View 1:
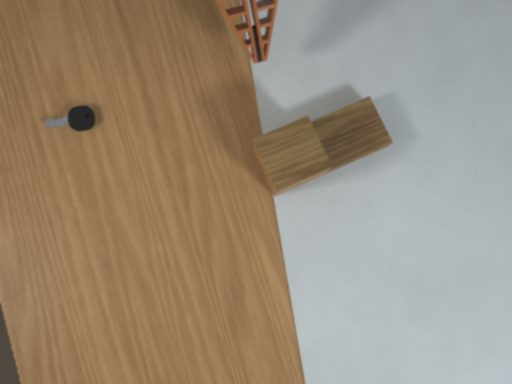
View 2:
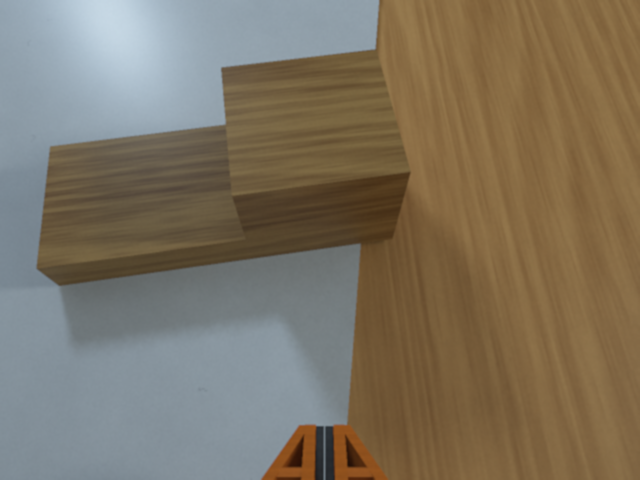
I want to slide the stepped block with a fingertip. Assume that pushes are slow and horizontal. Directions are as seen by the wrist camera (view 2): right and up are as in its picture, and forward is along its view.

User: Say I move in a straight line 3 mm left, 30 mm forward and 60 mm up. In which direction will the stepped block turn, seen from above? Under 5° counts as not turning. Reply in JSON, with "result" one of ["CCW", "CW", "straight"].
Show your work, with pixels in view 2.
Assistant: The push goes from [324, 442] to [310, 165].
In view 2, it goes mostly up.
The center of mass is at [258, 172]. Projected to the push's height, it's at [252, 145].
The push's line passes right of the center of mass.
Pushing up, right of the center of mass, turns it counterclockwise.
Answer: {"result": "CCW"}
